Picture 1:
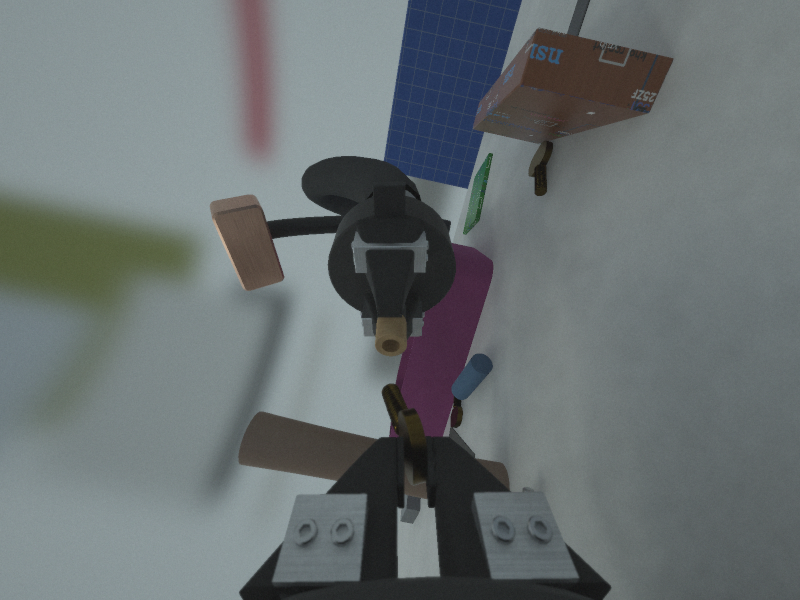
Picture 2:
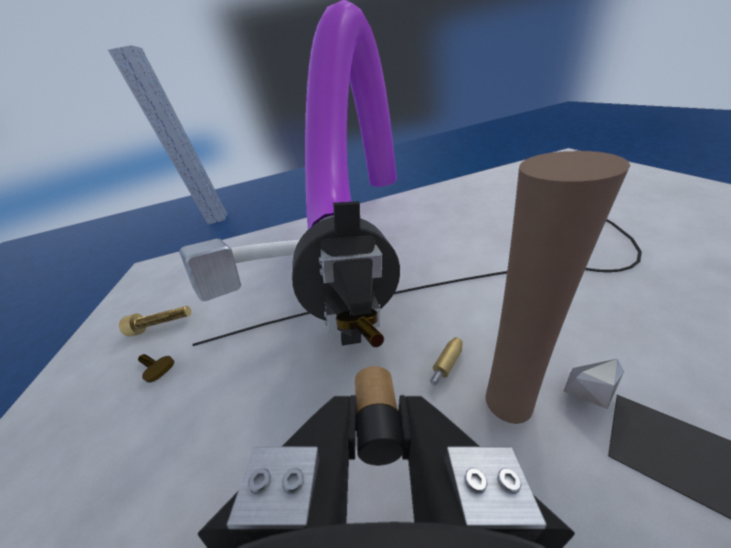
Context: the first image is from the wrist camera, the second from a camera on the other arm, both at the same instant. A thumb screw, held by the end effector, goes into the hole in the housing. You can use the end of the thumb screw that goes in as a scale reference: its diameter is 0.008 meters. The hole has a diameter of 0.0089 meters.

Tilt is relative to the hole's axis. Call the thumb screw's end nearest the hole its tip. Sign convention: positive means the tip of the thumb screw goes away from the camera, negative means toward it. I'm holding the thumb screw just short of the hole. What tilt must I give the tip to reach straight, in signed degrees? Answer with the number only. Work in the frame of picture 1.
-18
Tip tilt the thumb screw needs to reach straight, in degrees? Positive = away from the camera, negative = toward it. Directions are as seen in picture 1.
-18°
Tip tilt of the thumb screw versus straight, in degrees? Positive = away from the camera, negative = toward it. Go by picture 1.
+18°
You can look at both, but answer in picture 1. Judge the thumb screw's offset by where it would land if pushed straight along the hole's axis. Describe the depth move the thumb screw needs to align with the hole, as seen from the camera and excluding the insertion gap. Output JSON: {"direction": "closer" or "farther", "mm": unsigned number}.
{"direction": "closer", "mm": 4.2}
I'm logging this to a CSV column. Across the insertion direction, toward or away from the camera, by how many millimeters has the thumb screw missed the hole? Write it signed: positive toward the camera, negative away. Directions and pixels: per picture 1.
-4.2
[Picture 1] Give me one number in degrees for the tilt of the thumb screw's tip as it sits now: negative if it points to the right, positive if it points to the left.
+15°
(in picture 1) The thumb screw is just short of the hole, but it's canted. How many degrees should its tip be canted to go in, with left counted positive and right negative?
-15°
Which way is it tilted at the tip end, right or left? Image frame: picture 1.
left
